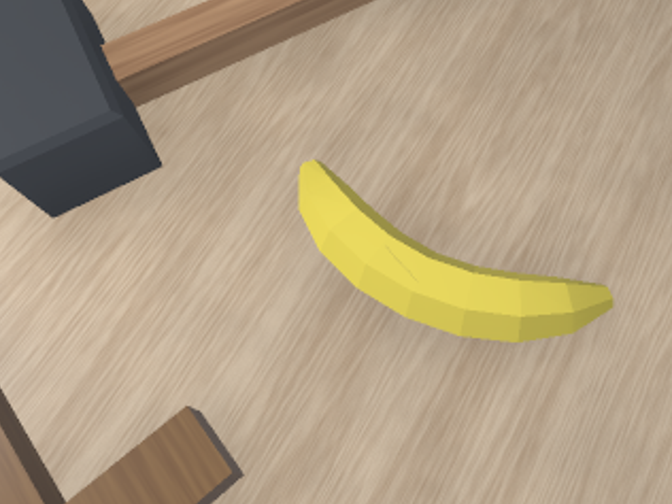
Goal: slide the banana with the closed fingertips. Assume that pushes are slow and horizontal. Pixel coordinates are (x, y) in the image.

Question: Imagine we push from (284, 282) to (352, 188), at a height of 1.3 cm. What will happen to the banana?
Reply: It slides, and turns clockwise by about 25° (seen from above).
